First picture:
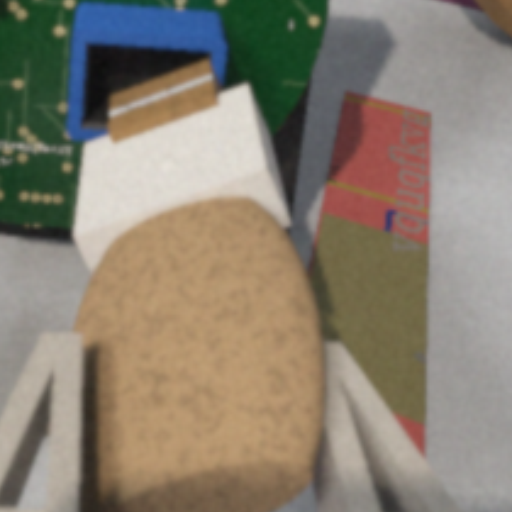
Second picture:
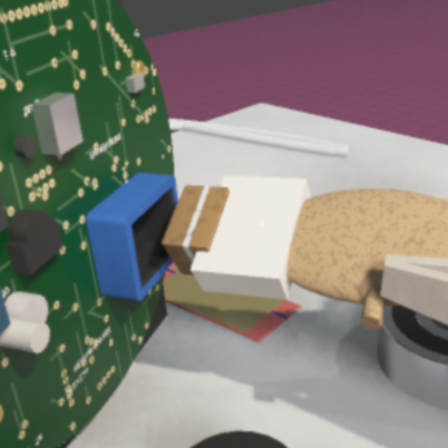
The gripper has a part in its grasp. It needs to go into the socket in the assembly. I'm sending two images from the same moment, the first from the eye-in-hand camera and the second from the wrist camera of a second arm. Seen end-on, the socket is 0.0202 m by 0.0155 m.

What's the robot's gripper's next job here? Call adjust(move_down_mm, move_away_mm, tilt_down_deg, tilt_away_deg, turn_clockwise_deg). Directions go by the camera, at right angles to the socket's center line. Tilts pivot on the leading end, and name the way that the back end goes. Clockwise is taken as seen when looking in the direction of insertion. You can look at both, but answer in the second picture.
adjust(2.3, -4.4, 2, 2, 27)

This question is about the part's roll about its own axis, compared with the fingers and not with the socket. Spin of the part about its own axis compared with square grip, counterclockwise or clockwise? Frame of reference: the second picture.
Counterclockwise
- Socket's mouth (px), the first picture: (145, 90)
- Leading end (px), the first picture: (174, 108)
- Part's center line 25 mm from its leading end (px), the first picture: (180, 208)
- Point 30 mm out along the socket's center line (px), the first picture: (147, 215)
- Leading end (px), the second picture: (181, 229)
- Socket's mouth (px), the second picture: (157, 236)
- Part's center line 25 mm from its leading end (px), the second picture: (278, 236)
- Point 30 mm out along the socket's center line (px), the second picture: (276, 249)
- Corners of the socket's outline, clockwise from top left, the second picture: (133, 226), (171, 189), (178, 244), (142, 285)
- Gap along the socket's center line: 4 mm
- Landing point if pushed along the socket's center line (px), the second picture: (166, 227)
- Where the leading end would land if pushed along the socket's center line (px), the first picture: (173, 93)
